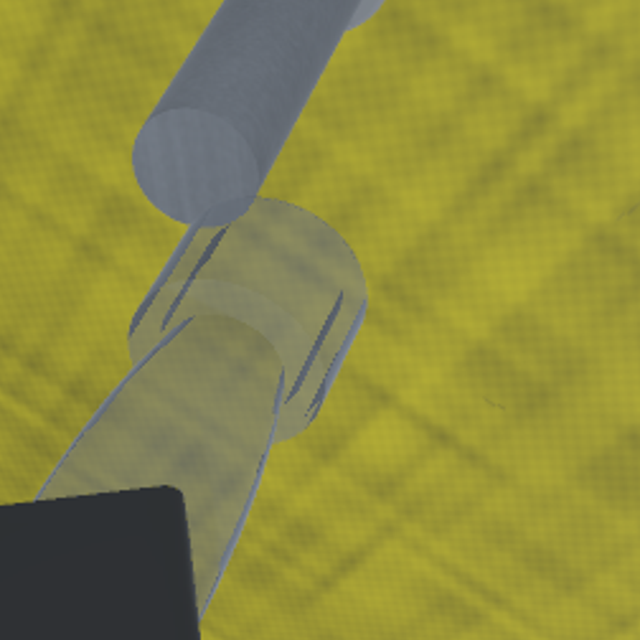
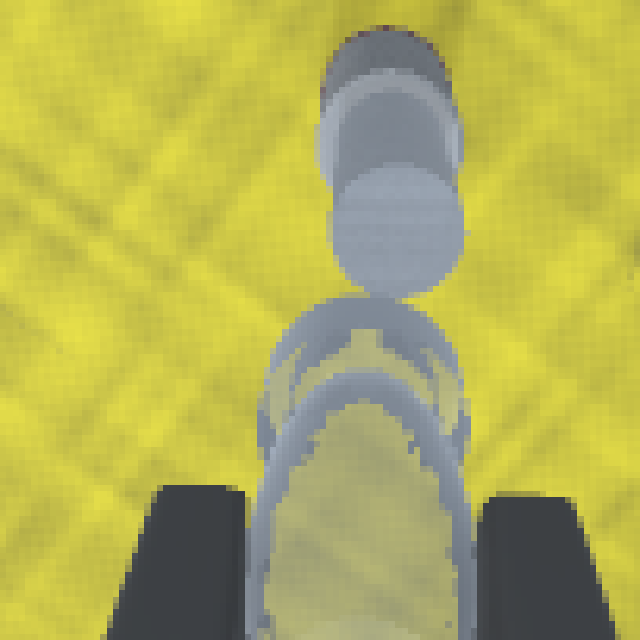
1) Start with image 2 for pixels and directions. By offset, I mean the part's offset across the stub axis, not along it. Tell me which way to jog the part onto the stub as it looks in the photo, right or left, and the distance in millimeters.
Right, 3.5 millimeters
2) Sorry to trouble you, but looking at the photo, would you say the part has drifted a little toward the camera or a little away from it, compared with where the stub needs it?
away
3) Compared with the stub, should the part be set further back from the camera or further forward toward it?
Further forward
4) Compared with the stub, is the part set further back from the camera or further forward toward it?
Further back
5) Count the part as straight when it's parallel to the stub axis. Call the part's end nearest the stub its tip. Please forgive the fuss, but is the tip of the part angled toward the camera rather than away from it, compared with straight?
No
